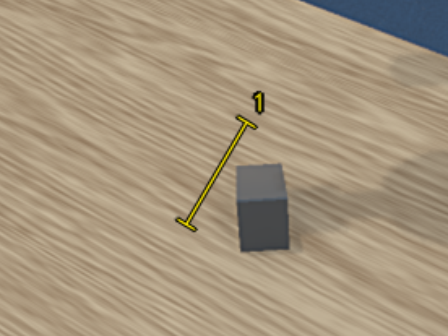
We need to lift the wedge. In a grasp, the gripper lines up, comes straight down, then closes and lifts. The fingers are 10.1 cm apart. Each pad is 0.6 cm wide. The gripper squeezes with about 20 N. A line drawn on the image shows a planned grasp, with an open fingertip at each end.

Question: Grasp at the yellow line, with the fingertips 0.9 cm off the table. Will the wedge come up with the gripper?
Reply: No
